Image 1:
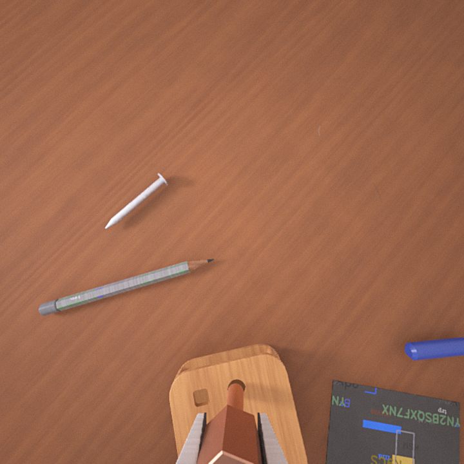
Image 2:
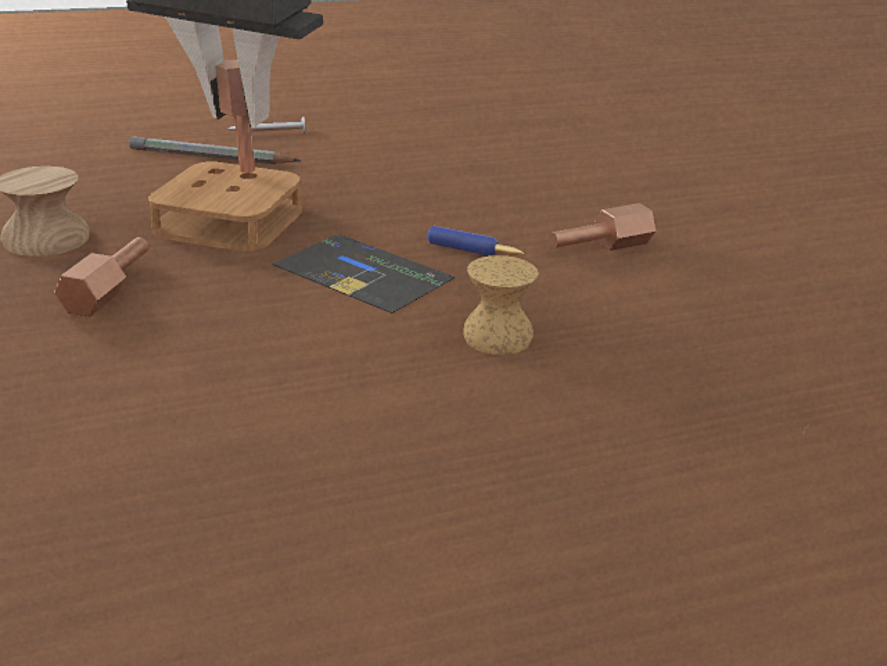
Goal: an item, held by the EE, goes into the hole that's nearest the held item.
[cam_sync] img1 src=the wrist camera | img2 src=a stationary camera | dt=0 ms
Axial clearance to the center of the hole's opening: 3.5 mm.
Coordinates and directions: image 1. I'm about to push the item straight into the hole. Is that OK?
Not yet. Swing the item's tail end 3° right, pivoting on its tip. Shift the item 0.7 mm right. Then guide it straight in.
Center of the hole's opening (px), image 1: (236, 389)
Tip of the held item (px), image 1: (235, 392)
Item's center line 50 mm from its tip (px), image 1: (231, 460)
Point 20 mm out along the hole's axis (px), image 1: (237, 408)
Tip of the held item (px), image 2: (247, 170)
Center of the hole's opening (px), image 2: (248, 175)
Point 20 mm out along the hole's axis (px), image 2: (246, 144)
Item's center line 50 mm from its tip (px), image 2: (239, 88)
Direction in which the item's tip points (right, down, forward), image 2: [0.01, 0.88, 0.47]
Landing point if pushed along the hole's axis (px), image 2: (247, 175)
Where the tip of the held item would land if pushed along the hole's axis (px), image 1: (235, 389)

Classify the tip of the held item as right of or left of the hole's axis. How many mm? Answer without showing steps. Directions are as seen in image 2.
Left, 0.5 mm
